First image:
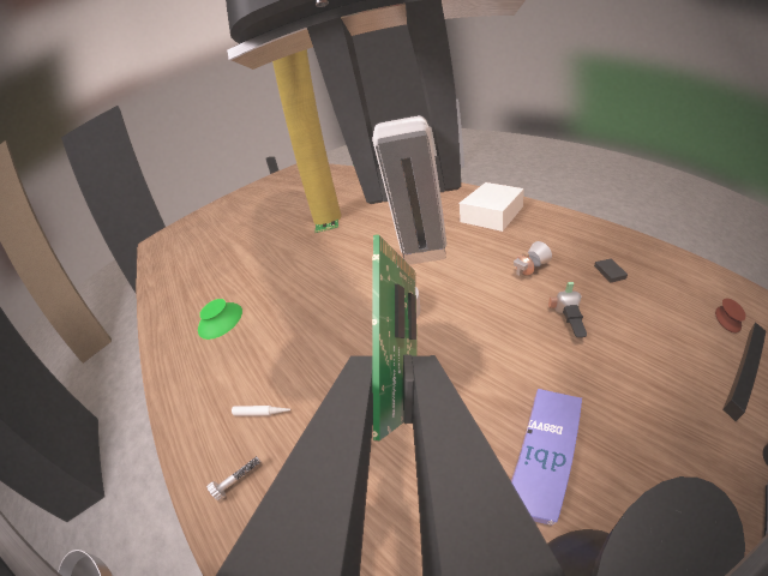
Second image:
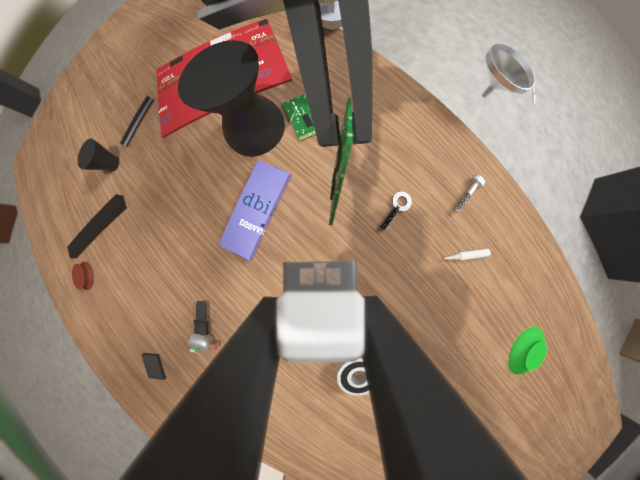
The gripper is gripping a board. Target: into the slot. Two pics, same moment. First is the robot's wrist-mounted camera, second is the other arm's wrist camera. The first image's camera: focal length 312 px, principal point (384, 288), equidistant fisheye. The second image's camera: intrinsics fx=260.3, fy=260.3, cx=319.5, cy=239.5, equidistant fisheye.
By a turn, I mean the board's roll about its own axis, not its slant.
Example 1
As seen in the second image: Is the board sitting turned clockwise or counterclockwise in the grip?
Clockwise
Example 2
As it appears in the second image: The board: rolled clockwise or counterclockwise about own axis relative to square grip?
Clockwise
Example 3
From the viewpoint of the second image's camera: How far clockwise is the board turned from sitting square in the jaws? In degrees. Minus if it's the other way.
18
